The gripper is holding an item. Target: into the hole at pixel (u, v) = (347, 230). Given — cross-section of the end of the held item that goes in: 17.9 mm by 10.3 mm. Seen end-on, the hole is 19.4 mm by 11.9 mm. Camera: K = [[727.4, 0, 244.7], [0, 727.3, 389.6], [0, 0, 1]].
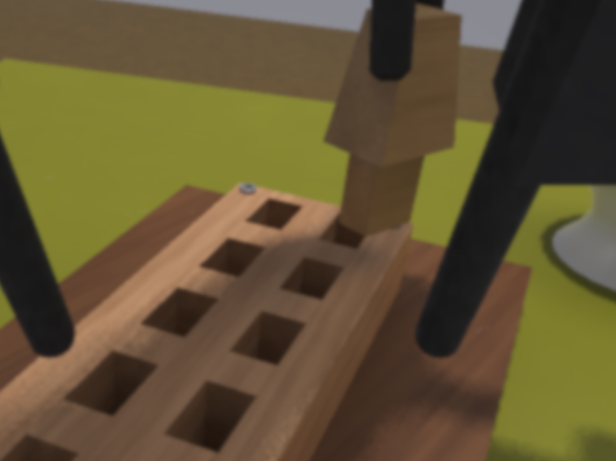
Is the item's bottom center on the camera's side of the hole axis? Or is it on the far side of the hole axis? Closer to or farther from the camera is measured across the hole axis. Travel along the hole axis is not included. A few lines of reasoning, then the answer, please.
Bottom at (374, 222), hole at (347, 230)
Gap along the axis ≈ 9.9 mm
Pushed straight in, it lands at (368, 255)
Its miss has a component of 21.1 px towards the camera
Scale that way ≈ 1.57 px/mm
Offset = 21.1 / 1.57 = 13.4 mm
=> Camera's side

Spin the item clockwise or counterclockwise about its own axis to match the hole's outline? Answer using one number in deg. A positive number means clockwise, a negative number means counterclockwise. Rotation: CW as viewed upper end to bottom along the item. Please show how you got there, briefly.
Across its bottom, its midline runs from (361, 216) to (387, 229)
Matched to the hole, that would run from (357, 218) to (391, 227)
So it's rolled about 27° clockwise
=> -27

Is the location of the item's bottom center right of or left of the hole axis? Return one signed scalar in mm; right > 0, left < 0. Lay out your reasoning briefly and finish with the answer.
Bottom at (374, 222), hole at (347, 230)
Gap along the axis ≈ 9.9 mm
Pushed straight in, it lands at (368, 255)
Its miss has a component of 25.1 px right
Scale that way ≈ 3.47 px/mm
Offset = 25.1 / 3.47 = 7.2 mm
=> 7.2

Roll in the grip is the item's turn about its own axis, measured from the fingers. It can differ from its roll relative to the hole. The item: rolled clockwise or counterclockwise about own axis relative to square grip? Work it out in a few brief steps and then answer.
Across its bottom, its midline runs from (361, 216) to (387, 229)
Square in the fingers, that would run from (357, 218) to (391, 227)
So it's rolled about 27° clockwise
=> Clockwise
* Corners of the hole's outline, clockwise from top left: (337, 214), (374, 222), (357, 249), (317, 239)
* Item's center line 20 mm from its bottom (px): (388, 150)
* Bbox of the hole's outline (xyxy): [317, 214, 374, 249]
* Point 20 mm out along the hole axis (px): (357, 165)
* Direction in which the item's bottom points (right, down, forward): [-0.07, 0.79, 0.61]
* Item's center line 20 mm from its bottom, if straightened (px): (387, 151)
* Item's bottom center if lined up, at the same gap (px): (352, 199)
